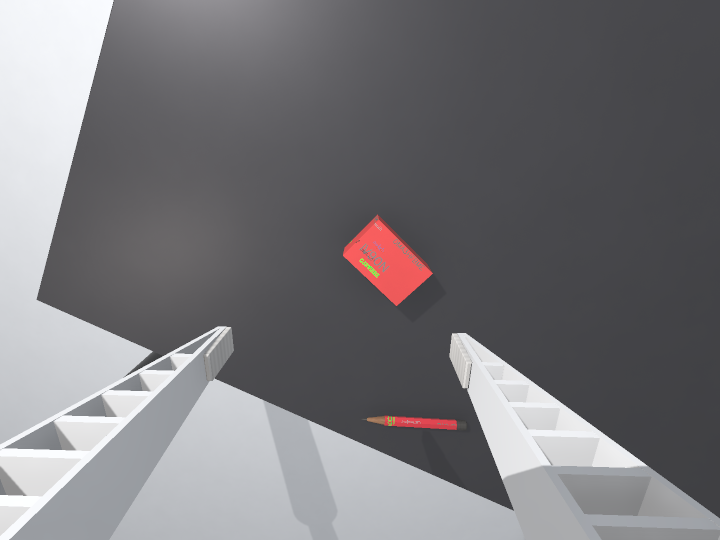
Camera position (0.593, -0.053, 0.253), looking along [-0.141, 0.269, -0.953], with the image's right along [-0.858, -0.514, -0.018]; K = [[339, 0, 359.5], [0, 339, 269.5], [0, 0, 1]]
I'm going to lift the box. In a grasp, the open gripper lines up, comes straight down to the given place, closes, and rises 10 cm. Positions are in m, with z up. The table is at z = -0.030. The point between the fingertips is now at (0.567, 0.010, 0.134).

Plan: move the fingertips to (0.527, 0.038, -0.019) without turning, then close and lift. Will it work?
No.
